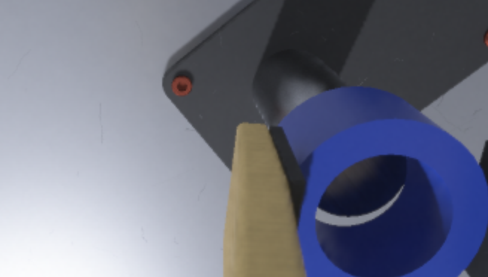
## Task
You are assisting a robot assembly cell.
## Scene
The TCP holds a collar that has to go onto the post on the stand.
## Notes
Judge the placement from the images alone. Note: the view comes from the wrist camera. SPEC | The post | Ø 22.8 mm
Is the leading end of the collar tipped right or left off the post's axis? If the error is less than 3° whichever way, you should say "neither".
neither
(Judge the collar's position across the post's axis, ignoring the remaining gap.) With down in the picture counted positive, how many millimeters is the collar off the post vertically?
0.7 mm
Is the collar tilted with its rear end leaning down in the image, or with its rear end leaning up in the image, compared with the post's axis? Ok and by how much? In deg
0°
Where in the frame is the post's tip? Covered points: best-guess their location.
[353, 165]
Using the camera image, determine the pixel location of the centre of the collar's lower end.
[348, 172]
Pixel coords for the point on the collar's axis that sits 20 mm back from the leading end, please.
[380, 214]
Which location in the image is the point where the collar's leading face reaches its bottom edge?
[341, 252]
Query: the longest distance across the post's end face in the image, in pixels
115 px
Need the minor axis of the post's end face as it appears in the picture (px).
103 px
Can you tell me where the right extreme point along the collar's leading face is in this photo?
[437, 172]
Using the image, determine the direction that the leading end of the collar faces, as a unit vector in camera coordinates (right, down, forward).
[0.00, -0.29, 0.96]
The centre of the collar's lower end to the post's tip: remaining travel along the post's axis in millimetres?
2.0 mm
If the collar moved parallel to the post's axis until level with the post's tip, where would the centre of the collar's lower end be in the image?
[345, 168]
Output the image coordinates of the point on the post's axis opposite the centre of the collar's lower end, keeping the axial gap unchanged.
[356, 169]
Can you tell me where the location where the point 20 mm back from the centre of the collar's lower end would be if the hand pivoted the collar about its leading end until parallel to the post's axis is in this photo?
[380, 214]
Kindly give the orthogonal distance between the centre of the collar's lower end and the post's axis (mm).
1.7 mm
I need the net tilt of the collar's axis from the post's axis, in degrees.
0°
